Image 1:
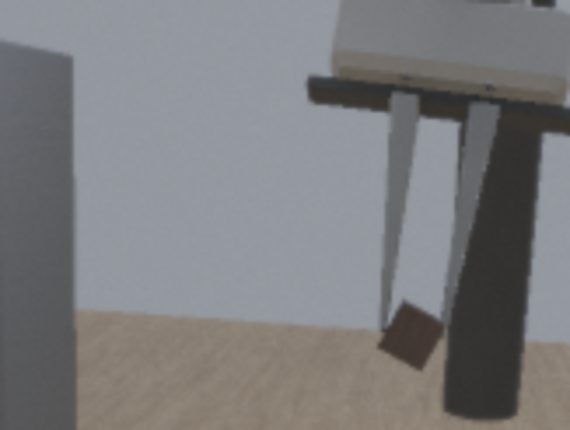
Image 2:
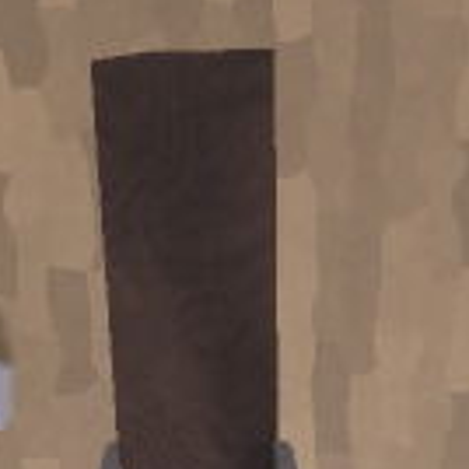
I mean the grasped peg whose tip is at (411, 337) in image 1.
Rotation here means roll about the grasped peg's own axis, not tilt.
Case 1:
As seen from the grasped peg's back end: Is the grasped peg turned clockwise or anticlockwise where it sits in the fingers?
anticlockwise
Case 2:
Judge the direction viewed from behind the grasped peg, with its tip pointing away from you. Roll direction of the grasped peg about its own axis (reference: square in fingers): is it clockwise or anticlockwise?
anticlockwise
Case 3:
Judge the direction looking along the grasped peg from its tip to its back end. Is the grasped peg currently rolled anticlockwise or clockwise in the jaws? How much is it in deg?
clockwise, 21°
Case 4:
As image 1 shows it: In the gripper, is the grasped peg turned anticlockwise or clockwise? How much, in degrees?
clockwise, 21°
